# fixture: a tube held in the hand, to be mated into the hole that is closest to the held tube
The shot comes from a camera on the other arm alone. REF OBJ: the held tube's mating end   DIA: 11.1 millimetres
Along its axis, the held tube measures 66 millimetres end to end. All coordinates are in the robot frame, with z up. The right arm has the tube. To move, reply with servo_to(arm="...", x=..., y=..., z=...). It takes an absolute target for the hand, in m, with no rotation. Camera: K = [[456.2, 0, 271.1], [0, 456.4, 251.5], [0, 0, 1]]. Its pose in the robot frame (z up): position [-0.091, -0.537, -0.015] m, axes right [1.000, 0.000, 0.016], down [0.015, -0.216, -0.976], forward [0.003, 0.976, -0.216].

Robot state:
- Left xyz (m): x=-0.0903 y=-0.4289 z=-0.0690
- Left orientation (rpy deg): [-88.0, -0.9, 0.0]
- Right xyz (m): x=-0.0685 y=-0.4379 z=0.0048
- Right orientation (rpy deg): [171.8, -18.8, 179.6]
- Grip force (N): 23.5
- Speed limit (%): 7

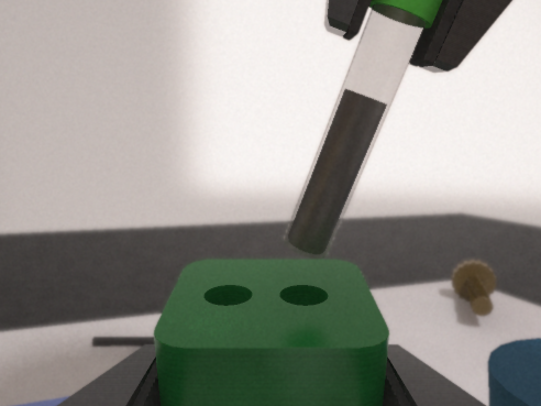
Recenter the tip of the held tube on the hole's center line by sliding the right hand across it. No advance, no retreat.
servo_to(arm="right", x=-0.0683, y=-0.4378, z=0.0048)
